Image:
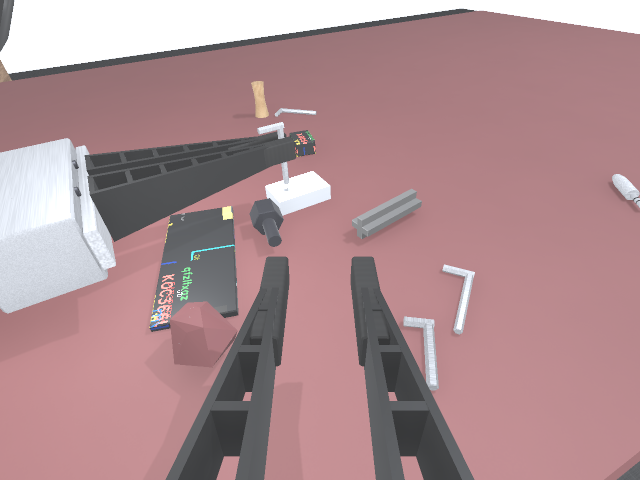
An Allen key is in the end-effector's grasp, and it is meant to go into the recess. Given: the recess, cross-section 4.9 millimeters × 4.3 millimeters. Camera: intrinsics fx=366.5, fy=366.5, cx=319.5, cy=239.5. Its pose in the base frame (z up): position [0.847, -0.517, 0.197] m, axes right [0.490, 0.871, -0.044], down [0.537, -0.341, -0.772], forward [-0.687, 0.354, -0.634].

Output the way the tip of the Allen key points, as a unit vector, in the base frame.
[0.00, 0.00, -1.00]

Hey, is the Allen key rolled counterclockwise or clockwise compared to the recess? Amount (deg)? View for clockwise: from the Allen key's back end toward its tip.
Can't tell exactly from this view: somewhere between 33° clockwise and 41° counterclockwise. A closer look or another angle would help.

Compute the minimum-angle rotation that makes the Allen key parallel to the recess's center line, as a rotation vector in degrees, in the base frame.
[0, 0, 0]

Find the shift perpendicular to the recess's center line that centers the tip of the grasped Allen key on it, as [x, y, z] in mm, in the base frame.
[0.2, 0.0, 0.0]
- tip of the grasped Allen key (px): [286, 182]
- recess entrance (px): [287, 189]
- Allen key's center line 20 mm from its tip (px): [283, 157]
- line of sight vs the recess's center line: 59°
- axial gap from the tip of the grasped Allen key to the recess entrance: 0.53 cm
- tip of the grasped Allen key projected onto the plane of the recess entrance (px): [287, 189]
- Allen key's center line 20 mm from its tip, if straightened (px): [283, 157]
